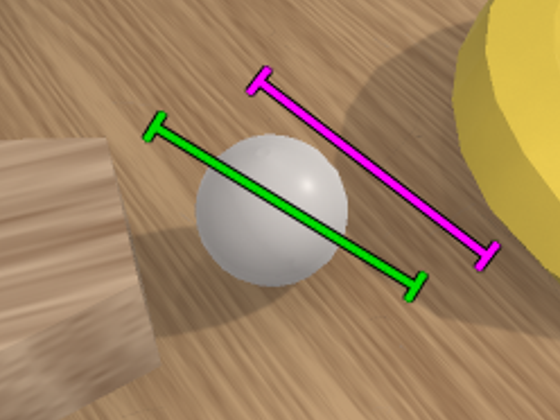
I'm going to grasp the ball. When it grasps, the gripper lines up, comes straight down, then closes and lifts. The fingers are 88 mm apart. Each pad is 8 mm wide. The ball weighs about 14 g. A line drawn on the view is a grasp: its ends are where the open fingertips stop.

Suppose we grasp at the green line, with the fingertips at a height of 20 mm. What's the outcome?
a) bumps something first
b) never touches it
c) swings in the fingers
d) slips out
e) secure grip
e
